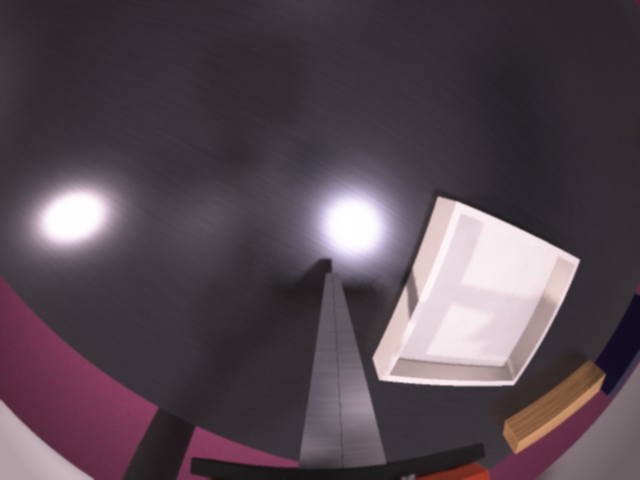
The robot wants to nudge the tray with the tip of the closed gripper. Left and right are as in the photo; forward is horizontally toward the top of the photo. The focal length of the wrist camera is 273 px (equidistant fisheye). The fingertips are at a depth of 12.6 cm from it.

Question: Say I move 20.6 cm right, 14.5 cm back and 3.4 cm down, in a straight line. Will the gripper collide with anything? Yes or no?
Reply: Yes

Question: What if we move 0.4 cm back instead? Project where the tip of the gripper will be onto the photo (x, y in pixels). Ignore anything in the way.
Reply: (331, 283)

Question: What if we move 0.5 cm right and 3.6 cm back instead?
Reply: (339, 338)

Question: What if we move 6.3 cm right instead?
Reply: (453, 271)

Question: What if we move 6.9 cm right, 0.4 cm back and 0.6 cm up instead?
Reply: (467, 281)
